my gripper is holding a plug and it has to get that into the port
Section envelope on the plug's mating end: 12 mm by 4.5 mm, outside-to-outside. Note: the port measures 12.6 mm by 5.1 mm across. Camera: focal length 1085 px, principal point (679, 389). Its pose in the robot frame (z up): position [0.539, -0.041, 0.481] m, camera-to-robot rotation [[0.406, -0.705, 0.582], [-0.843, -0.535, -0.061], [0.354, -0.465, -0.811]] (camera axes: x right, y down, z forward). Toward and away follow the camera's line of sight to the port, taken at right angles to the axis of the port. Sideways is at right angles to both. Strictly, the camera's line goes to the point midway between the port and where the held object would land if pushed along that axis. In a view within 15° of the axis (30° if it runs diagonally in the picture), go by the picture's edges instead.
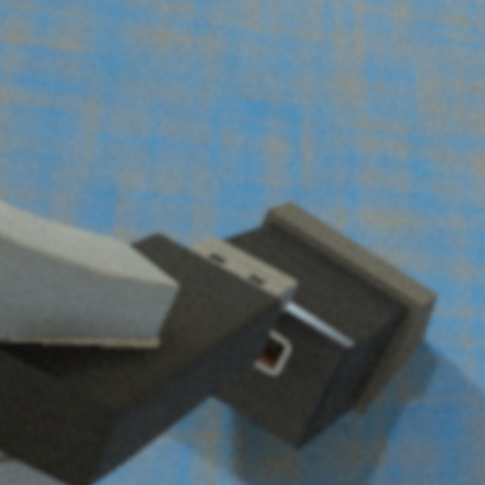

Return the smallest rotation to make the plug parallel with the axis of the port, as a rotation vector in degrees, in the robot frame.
[-3, -1, -4]

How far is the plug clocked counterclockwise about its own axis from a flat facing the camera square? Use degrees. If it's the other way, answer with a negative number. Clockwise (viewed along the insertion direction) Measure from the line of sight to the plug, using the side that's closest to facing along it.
31

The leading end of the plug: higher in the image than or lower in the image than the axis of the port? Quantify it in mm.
7.4 mm higher

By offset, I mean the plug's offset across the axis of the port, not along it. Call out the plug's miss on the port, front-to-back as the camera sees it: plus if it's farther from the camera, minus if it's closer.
-17.9 mm

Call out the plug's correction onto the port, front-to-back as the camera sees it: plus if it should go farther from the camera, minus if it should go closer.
+17.9 mm

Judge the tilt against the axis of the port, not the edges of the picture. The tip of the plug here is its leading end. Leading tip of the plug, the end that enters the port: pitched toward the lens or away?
Away

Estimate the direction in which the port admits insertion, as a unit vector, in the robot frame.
[0.82, 0.00, -0.57]

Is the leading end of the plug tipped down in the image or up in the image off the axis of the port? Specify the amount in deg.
4° up

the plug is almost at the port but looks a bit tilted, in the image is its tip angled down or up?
its tip is angled up.
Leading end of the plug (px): (250, 273)
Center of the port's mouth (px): (244, 336)
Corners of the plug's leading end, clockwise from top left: (213, 235), (299, 281), (286, 310), (200, 264)
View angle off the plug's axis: 28°
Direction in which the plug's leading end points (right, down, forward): [0.05, -0.34, 0.94]
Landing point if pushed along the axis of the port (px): (316, 245)
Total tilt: 5°
